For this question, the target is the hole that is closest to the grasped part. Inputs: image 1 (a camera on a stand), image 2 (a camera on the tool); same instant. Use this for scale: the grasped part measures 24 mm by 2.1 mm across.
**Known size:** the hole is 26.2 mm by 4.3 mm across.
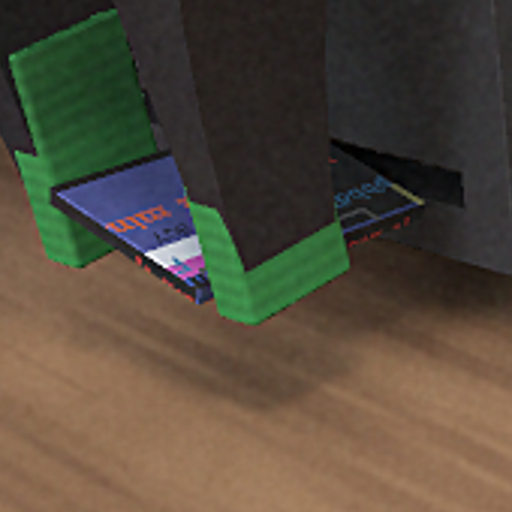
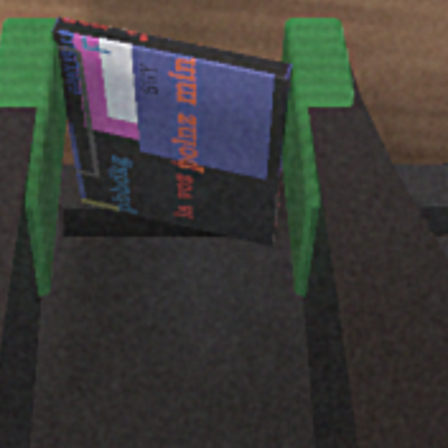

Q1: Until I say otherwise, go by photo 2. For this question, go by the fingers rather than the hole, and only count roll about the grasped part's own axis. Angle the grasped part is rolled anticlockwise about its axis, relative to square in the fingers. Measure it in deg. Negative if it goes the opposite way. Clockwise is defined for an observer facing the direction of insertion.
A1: -16
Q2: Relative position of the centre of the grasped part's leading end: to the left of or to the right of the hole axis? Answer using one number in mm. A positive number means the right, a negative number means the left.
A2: 1
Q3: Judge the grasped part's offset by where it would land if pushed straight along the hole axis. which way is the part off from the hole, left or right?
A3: right
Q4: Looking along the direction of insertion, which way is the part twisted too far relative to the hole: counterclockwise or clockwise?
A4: clockwise
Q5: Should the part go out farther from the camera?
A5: Yes
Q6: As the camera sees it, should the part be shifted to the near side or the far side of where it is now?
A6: the far side
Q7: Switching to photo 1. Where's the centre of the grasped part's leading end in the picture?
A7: [351, 163]
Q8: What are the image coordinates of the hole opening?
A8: [381, 171]
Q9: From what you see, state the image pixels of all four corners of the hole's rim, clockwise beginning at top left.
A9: [304, 134], [458, 175], [461, 210], [308, 168]
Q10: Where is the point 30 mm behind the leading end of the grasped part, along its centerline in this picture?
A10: [137, 240]
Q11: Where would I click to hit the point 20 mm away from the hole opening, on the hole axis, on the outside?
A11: [242, 224]
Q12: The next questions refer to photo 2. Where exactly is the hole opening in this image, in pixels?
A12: [167, 220]
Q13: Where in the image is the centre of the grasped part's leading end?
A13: [177, 217]
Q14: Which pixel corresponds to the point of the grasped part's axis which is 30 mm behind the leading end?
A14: [170, 59]
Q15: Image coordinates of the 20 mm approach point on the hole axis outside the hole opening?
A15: [166, 121]
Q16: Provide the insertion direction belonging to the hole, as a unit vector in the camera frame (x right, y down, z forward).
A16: [0.00, 0.61, 0.79]
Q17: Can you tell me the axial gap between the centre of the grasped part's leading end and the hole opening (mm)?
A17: 3 mm
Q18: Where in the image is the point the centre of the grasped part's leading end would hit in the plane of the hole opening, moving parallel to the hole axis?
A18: [177, 231]
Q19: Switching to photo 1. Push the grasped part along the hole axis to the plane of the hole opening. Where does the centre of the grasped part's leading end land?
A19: [372, 156]
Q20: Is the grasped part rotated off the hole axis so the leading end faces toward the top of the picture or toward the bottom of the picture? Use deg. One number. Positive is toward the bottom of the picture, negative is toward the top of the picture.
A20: 1
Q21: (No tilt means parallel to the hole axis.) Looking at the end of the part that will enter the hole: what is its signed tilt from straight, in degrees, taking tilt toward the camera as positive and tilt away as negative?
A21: -2°
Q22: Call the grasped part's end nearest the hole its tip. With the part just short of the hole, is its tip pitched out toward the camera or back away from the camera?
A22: Back away from the camera
